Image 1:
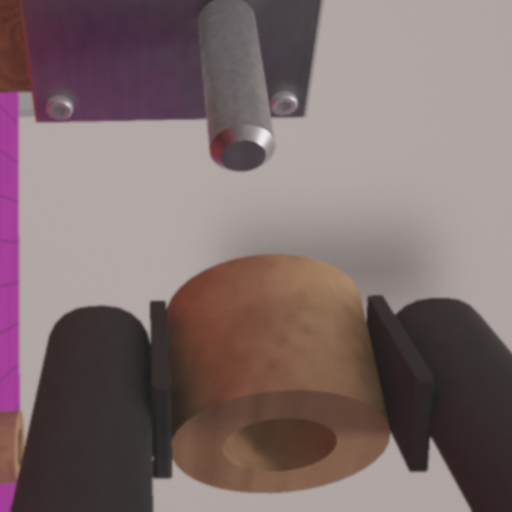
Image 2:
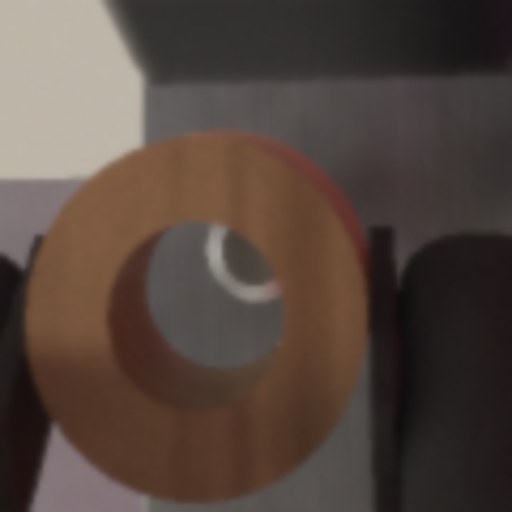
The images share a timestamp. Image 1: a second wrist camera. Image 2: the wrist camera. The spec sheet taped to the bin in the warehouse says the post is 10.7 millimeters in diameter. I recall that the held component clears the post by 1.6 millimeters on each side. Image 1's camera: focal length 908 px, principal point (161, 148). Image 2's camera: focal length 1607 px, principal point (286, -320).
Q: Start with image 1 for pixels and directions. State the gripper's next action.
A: It's lined up and straight, so slide it straight on.
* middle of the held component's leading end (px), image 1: (262, 313)
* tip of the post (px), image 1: (243, 156)
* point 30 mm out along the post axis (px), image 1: (262, 312)
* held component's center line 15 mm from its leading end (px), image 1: (275, 412)
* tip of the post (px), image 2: (254, 250)
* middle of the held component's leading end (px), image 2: (223, 285)
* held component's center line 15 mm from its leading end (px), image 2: (202, 307)
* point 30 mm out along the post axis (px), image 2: (224, 285)
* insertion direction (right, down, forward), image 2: [0.07, 0.24, 0.97]
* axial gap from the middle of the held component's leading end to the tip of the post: 30.1 mm
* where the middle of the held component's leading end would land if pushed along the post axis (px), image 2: (254, 250)
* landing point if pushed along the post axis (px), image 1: (243, 156)
